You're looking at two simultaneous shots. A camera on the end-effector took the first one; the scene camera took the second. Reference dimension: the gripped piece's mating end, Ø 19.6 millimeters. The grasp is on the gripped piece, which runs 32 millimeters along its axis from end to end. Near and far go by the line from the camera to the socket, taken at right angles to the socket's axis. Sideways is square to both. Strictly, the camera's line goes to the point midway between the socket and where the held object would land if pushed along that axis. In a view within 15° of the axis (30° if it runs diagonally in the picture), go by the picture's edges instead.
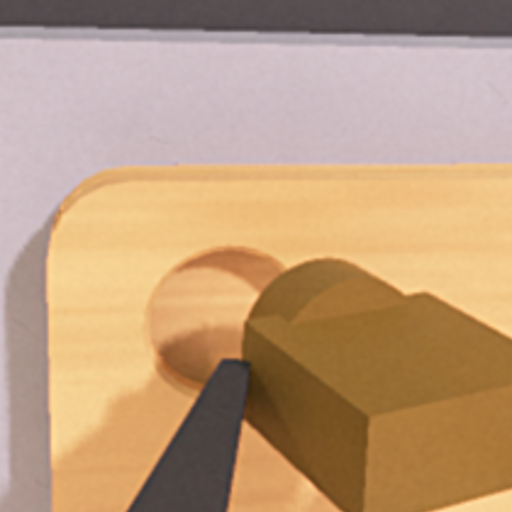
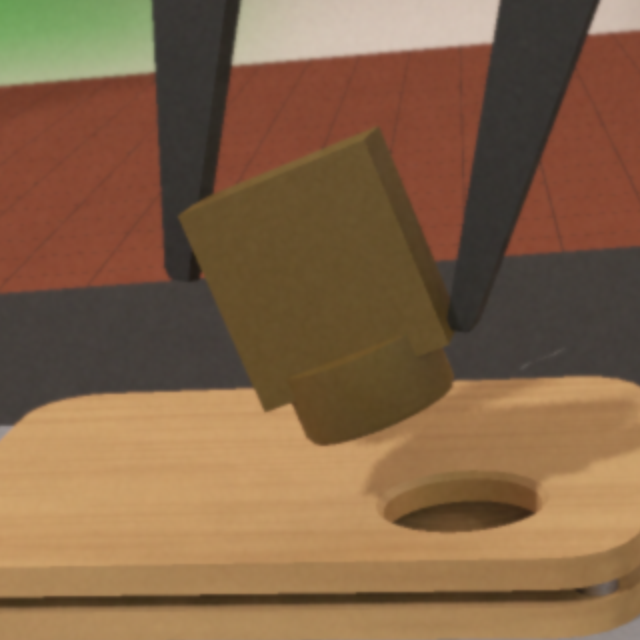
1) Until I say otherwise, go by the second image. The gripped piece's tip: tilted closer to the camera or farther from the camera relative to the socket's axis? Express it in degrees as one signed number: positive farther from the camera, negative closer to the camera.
-5

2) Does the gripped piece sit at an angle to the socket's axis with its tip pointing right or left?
right

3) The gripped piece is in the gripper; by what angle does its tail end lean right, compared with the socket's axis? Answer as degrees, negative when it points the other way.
-18

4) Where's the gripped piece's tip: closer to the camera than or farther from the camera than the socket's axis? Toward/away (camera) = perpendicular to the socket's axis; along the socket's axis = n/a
closer

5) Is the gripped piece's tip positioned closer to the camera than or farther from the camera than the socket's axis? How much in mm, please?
2.1 mm closer

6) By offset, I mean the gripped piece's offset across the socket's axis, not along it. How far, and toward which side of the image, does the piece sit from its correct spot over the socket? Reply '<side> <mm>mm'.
left 8.9mm
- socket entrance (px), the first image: (227, 325)
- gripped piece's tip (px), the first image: (311, 333)
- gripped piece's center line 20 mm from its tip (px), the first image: (404, 399)
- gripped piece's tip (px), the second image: (382, 412)
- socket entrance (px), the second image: (462, 500)
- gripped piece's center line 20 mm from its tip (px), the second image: (318, 262)
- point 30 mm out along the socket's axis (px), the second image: (445, 266)
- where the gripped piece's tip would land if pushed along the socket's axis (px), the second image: (391, 511)
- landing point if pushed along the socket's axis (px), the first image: (293, 298)
